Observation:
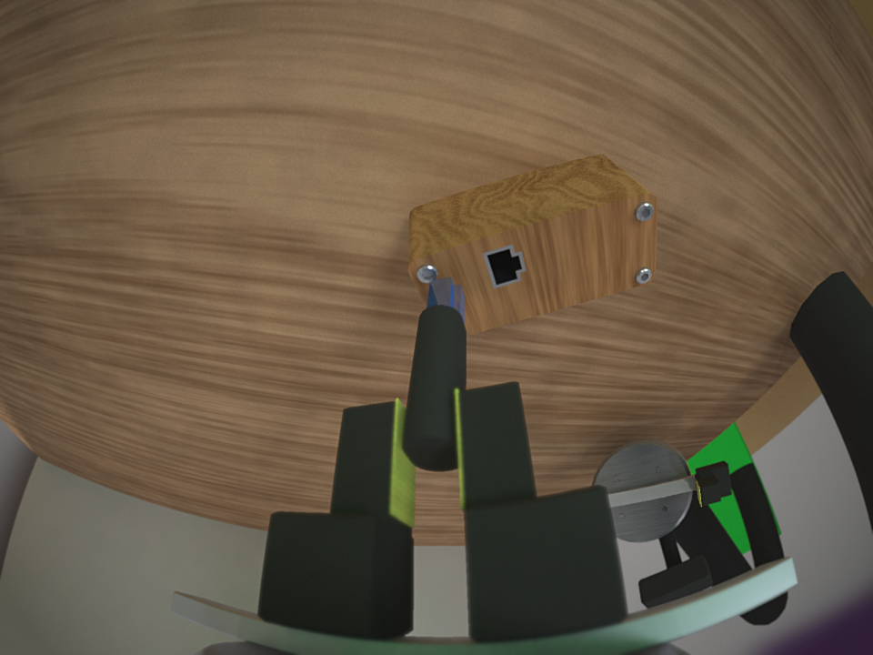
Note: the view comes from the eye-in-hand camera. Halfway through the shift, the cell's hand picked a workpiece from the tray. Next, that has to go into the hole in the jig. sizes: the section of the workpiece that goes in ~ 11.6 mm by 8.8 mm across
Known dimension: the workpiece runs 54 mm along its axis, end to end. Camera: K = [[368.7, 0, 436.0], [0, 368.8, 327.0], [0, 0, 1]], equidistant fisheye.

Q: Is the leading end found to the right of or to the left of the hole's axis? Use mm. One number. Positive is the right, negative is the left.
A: -19.1
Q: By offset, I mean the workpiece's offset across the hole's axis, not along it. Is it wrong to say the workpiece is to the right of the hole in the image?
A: Yes
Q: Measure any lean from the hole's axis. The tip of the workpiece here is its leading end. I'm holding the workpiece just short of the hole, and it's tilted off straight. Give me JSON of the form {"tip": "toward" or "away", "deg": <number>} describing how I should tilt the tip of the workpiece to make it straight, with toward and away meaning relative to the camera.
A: {"tip": "toward", "deg": 2}
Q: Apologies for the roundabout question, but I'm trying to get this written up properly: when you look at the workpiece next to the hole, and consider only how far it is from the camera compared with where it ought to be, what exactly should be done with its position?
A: Move it closer to the camera
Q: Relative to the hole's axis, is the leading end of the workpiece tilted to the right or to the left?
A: Right
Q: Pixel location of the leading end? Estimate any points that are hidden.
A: (445, 293)
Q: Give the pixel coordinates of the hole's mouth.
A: (502, 267)
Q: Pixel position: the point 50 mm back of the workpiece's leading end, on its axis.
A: (435, 437)
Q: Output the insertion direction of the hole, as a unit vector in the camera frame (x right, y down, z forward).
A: [-0.05, -0.69, 0.72]
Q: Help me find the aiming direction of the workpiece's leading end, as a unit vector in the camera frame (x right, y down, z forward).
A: [0.06, -0.68, 0.73]
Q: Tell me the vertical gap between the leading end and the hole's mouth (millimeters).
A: 4.5 mm
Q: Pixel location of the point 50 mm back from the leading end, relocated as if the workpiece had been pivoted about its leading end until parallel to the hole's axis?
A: (460, 439)
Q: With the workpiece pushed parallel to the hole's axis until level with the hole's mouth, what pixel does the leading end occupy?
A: (444, 284)
